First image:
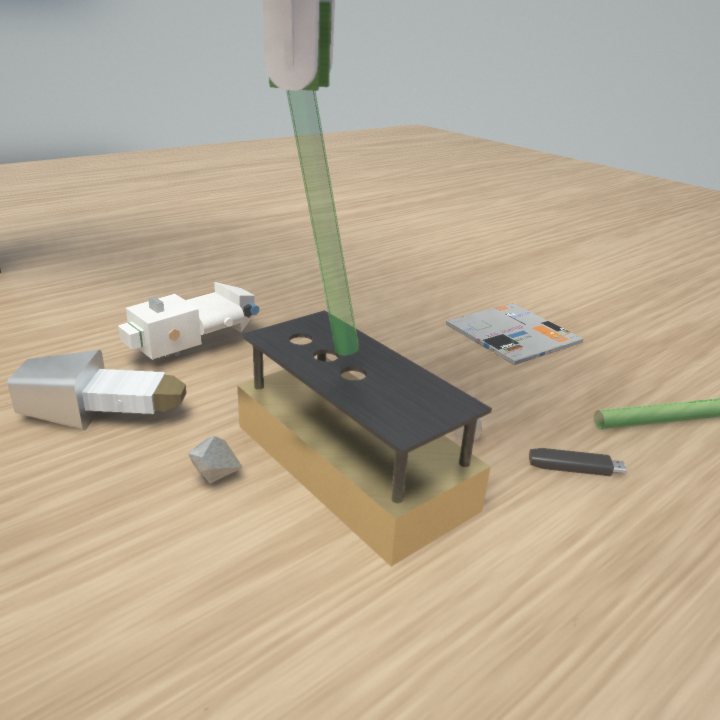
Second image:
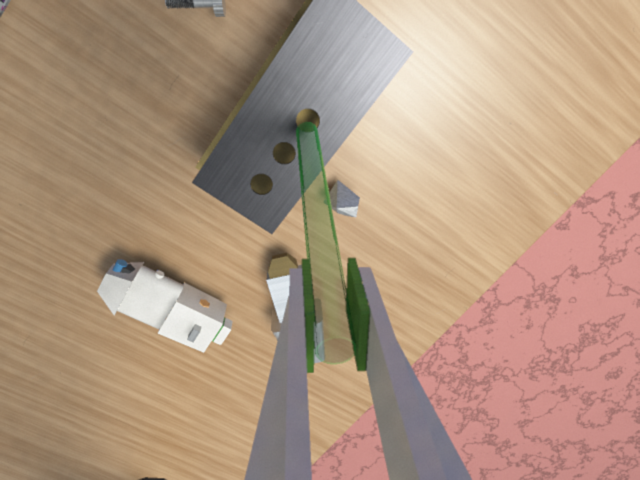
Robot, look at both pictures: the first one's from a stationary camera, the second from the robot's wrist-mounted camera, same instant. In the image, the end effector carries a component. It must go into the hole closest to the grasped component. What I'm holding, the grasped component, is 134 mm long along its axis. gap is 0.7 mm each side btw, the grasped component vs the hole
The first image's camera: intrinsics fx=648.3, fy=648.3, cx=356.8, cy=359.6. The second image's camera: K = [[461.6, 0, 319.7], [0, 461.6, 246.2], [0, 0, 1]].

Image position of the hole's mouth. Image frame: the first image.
(353, 373)
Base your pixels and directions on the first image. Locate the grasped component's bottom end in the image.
(347, 349)
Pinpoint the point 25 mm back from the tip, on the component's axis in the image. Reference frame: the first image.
(338, 297)
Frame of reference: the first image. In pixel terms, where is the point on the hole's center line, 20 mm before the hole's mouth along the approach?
(355, 333)
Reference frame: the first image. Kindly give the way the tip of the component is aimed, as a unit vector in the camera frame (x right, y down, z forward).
[0.15, 0.88, 0.45]
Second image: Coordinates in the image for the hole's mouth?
(308, 120)
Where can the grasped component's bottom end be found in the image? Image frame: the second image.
(306, 132)
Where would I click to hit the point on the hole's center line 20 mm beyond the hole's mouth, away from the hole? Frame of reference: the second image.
(309, 129)
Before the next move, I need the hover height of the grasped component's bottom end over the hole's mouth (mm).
10.9
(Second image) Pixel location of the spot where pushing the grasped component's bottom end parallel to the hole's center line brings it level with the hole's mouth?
(306, 127)
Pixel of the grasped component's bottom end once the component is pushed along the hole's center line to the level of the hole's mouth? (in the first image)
(346, 371)
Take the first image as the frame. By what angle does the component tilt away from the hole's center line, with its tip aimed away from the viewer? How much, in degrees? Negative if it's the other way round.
-1
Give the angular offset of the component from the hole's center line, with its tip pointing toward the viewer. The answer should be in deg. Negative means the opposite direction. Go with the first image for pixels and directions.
+1
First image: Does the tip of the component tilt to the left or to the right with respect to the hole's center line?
right
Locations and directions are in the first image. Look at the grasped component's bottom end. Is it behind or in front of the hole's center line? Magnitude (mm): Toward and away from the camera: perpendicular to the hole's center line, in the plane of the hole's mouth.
1.8 mm behind
